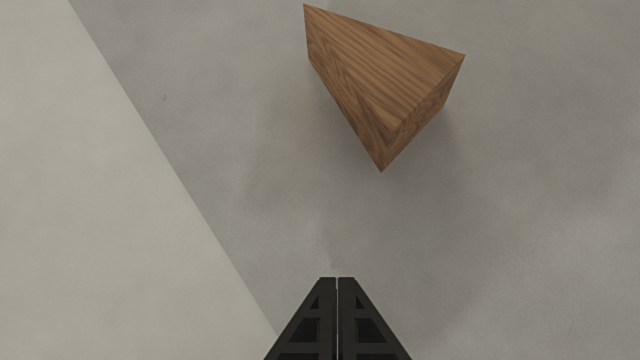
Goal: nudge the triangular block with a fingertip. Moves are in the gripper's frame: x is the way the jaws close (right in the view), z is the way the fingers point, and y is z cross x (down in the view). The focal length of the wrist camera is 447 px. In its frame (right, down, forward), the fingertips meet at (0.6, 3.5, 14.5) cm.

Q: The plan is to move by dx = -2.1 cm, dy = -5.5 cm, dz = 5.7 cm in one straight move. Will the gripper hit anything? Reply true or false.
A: false
